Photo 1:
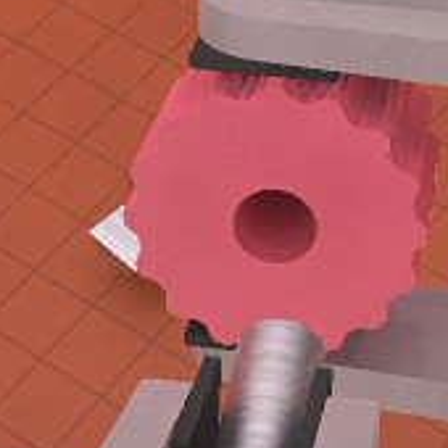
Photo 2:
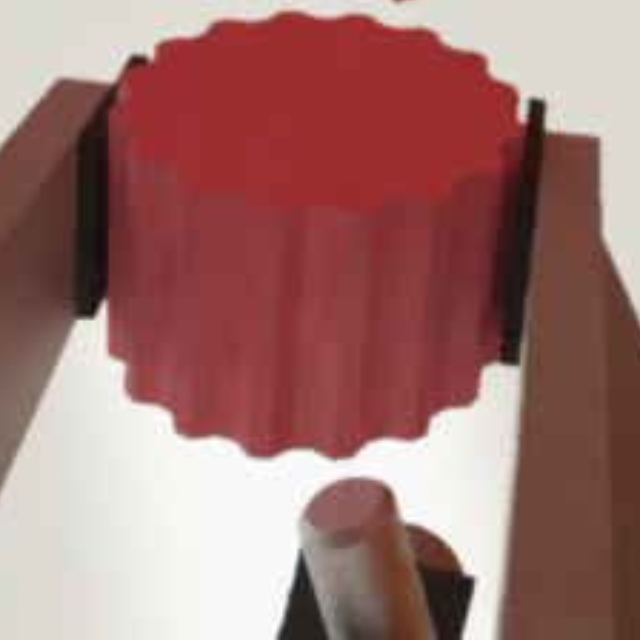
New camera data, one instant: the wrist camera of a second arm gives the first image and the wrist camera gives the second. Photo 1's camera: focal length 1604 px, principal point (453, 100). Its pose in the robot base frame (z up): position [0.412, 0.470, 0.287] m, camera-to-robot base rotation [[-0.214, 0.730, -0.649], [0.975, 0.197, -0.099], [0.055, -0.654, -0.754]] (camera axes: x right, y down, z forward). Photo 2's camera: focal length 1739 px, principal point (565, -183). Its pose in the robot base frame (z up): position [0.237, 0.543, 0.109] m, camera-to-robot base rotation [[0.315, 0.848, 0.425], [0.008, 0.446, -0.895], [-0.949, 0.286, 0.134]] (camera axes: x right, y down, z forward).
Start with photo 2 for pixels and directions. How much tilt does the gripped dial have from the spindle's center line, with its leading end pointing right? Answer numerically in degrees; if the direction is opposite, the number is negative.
-16

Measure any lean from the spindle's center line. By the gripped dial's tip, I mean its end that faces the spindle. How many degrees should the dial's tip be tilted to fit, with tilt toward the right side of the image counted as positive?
16°

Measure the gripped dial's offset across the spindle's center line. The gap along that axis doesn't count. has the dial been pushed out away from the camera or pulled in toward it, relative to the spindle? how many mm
pushed out away from the camera, 2.8 mm

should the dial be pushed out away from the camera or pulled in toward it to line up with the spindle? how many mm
pulled in toward the camera, 2.8 mm

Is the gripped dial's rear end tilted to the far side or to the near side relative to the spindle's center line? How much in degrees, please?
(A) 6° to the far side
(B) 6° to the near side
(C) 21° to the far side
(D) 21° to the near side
B

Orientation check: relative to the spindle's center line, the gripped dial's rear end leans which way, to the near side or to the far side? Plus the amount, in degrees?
Near side, 6°
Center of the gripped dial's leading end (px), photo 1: (274, 226)
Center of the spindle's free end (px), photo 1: (283, 340)
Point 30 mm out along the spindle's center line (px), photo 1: (326, 121)
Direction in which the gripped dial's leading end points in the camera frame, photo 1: [-0.05, 0.41, -0.91]
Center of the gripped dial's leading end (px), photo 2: (306, 329)
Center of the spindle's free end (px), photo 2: (343, 502)
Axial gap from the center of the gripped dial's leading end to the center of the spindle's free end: 14.1 mm
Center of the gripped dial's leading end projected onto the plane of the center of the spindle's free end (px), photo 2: (350, 476)
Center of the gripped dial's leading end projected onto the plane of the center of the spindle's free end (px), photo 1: (250, 337)

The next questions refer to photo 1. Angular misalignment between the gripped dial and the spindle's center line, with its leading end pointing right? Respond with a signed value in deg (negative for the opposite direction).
-2

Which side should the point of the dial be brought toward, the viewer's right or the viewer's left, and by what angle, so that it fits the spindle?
The viewer's right, 2°
